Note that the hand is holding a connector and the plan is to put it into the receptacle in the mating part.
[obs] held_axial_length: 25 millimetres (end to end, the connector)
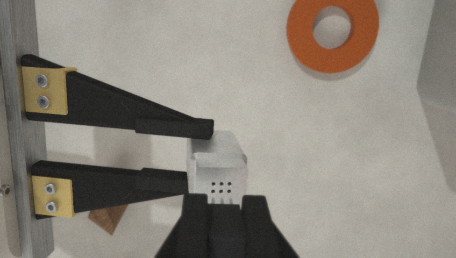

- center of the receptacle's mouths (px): (221, 187)
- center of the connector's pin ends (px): (221, 203)
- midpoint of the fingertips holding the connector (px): (224, 208)
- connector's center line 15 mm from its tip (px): (224, 228)
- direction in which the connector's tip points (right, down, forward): [-0.06, -0.20, 0.98]
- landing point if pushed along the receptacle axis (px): (217, 189)

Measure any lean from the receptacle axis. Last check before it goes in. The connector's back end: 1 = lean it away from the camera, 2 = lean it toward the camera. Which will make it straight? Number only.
1

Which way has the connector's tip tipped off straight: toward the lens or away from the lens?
Away from the lens, by 5°.

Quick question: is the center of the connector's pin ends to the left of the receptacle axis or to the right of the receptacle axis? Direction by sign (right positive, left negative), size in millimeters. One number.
-1.3

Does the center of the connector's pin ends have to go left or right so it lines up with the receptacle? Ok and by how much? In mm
1.3 mm right

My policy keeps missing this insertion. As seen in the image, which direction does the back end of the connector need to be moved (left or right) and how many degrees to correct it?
Right, 4 degrees
